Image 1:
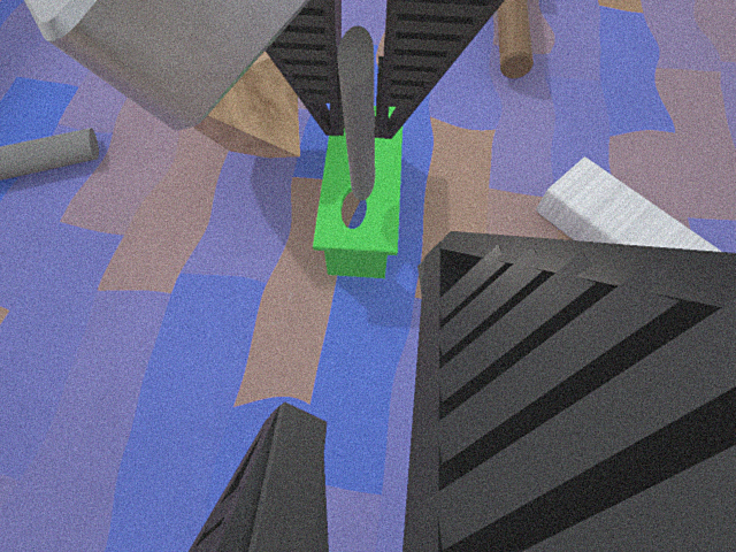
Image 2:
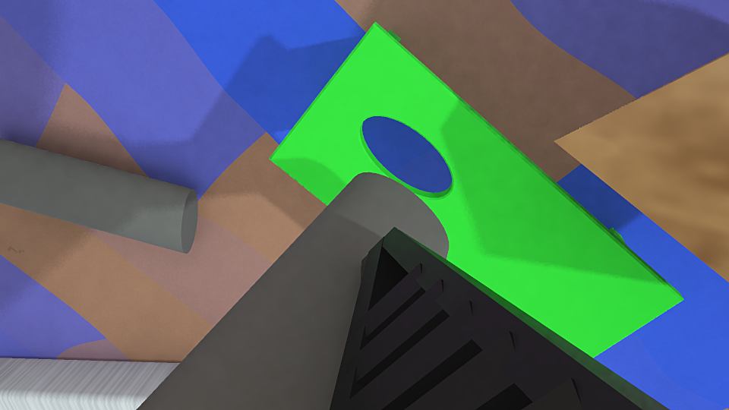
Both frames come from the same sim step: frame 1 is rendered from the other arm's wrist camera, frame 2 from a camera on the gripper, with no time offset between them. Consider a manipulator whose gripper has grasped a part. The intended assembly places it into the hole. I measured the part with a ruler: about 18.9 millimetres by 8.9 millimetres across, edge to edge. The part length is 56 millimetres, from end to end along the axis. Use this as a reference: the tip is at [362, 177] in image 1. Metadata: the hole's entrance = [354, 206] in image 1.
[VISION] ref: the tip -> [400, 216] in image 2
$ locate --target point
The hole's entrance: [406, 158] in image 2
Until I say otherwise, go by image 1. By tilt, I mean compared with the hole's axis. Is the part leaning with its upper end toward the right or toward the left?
Its upper end is leaning toward the left.
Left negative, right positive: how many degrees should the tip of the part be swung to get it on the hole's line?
-2°
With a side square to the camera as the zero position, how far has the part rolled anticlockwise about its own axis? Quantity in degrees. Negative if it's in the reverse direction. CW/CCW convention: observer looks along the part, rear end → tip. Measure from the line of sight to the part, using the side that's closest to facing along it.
-6
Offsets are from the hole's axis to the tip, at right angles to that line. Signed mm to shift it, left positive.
3.4 mm
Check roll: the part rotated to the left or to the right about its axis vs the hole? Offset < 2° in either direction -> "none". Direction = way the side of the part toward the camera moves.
none
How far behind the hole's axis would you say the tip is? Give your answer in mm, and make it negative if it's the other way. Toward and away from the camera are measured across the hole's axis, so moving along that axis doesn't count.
3.1
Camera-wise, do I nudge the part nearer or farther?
nearer
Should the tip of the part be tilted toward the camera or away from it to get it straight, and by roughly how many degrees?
Toward the camera, 7°
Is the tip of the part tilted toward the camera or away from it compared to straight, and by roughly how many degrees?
Away from the camera, 7°
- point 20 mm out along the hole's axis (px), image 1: [353, 173]
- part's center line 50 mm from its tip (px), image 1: [356, 71]
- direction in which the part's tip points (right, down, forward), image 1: [0.02, 0.35, 0.94]
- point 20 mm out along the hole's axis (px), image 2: [391, 207]
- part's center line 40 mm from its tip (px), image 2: [314, 382]
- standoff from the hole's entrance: 13.7 mm
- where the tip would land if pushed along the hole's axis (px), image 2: [408, 182]
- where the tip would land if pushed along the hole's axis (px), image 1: [362, 200]
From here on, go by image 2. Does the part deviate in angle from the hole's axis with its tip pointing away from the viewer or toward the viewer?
away
